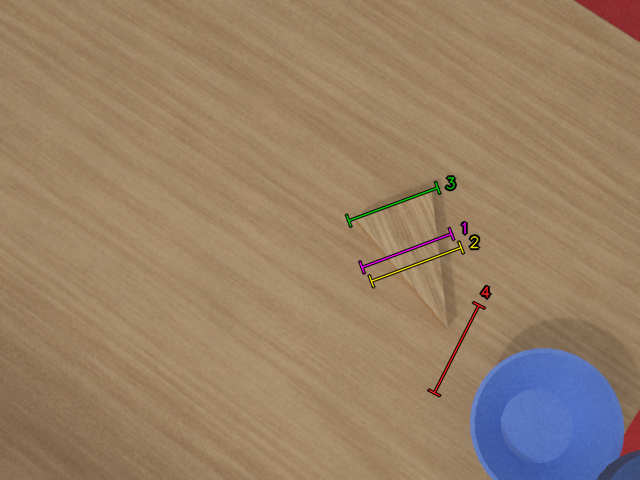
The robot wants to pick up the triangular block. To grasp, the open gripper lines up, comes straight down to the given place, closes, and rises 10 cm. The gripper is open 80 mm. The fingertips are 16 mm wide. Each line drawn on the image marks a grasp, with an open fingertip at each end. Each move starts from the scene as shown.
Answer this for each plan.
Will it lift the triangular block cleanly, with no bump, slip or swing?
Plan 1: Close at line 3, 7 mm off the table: Yes
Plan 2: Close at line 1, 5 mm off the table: Yes
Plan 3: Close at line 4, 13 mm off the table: No
